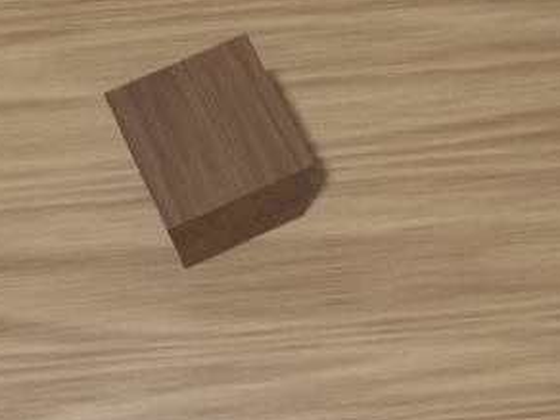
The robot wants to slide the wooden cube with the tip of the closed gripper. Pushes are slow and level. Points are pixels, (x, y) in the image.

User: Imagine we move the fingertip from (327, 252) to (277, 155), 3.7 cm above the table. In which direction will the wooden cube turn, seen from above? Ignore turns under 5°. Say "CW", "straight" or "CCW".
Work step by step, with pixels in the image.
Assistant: In the image, it goes mostly up.
The center of mass is at (213, 160). Projected to the push's height, it's at (211, 148).
The push's line passes right of the center of mass.
Pushing up, right of the center of mass, turns it counterclockwise.
Answer: CCW
